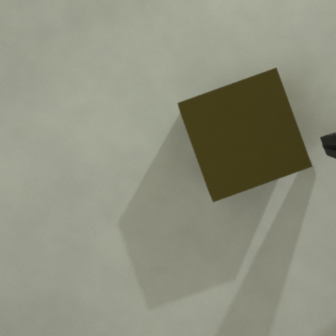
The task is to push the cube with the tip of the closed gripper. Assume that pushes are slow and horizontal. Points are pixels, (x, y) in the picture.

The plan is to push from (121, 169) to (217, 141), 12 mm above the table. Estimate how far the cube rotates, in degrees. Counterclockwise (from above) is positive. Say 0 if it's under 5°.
0
